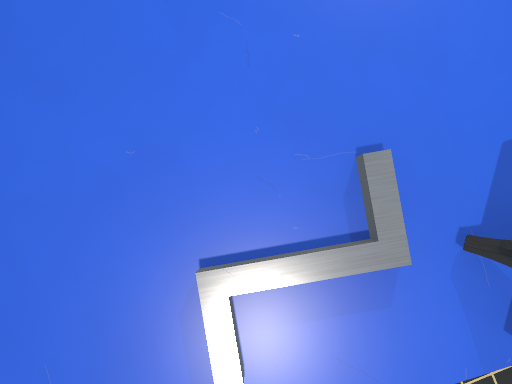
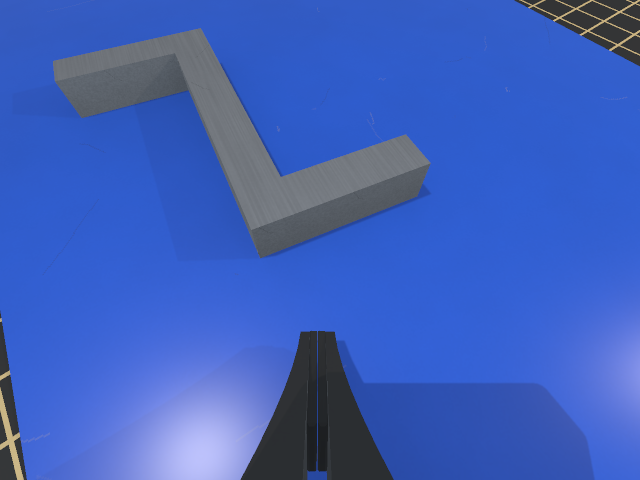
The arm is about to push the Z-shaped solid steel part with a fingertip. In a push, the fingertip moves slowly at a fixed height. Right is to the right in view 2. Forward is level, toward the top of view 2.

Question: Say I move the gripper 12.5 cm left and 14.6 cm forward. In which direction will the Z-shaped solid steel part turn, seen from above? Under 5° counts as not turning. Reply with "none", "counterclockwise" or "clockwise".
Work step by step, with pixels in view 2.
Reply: The push goes from [317, 350] to [66, 46].
In view 2, it goes mostly up.
The center of mass is at [225, 125]. Projected to the push's height, it's at [227, 132].
The push's line passes left of the center of mass.
Pushing up, left of the center of mass, turns it clockwise.
Answer: clockwise
